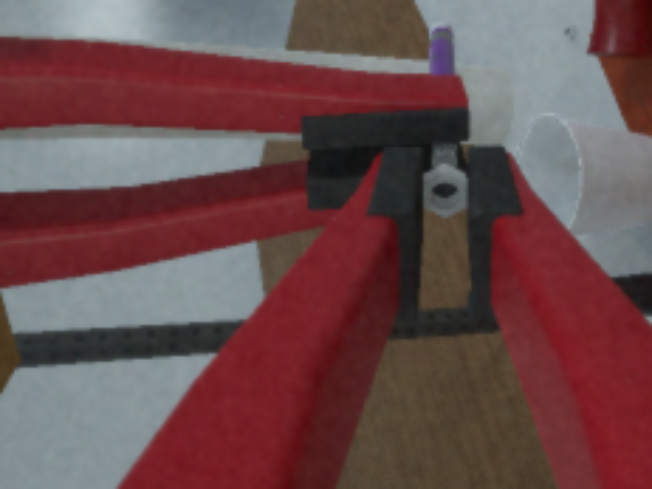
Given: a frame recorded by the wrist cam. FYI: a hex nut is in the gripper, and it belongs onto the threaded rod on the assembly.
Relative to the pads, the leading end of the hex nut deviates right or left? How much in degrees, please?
Hard to tell from this view: probably between 26 deg left and 4 deg right. A closer look or another angle would help.
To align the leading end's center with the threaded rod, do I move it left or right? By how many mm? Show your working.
Leading end at (444, 184), threaded rod at (444, 164)
Gap along the axis ≈ 7.9 mm
Pushed straight on, it lands at (444, 167)
Its miss has a component of 0.0 px right
Scale that way ≈ 4.26 px/mm
Offset = 0.0 / 4.26 = 0.0 mm
Answer: 0.0 mm
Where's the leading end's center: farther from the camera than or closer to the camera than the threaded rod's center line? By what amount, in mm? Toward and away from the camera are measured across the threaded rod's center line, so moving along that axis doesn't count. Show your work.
Leading end at (444, 184), threaded rod at (444, 164)
Gap along the axis ≈ 7.9 mm
Pushed straight on, it lands at (444, 167)
Its miss has a component of 3.4 px farther from the camera
Scale that way ≈ 3.77 px/mm
Offset = 3.4 / 3.77 = 0.9 mm
Answer: 0.9 mm farther
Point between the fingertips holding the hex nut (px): (444, 190)
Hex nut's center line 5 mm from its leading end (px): (445, 196)
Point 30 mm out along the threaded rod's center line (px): (445, 236)
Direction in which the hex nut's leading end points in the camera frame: [-0.02, -0.39, 0.92]
